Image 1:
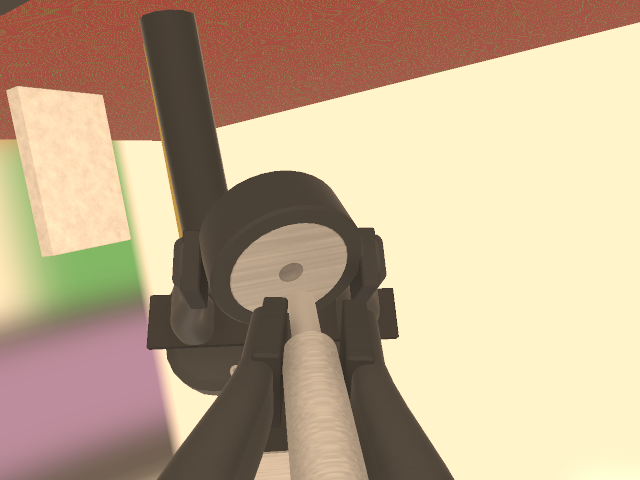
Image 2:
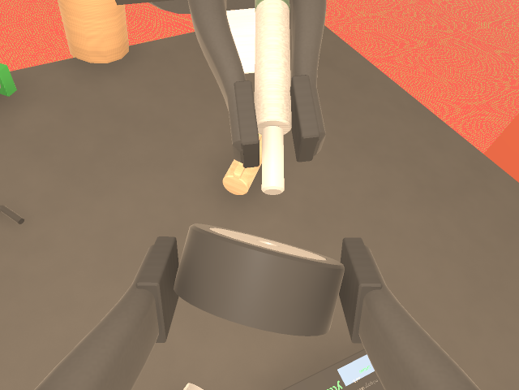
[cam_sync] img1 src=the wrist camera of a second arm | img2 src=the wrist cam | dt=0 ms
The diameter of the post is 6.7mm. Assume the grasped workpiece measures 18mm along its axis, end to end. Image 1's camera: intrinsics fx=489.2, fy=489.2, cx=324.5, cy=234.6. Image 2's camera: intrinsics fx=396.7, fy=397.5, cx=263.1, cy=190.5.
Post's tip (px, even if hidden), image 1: [301, 300]
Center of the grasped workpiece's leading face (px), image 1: [291, 272]
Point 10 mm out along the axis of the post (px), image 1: [297, 281]
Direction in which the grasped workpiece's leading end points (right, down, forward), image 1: [0.35, 0.61, -0.70]
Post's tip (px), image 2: [272, 192]
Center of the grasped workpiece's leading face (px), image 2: [267, 243]
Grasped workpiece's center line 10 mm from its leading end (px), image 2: [258, 277]
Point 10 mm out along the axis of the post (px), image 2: [273, 225]
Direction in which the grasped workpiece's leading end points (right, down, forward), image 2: [0.26, -0.97, 0.06]
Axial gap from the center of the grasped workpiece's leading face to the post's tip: 15.3 mm
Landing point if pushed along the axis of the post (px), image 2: [267, 192]
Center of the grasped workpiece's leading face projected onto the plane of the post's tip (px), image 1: [295, 301]

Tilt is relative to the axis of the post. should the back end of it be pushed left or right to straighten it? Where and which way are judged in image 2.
right

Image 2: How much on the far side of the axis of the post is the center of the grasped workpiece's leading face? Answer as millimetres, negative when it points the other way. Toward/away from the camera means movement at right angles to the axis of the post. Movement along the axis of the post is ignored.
-0.1

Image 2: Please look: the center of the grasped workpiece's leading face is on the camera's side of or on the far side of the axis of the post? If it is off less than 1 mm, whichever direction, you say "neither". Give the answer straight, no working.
neither

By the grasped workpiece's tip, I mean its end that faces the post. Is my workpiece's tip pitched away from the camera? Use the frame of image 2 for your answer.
No.

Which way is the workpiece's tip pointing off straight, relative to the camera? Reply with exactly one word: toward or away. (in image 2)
toward
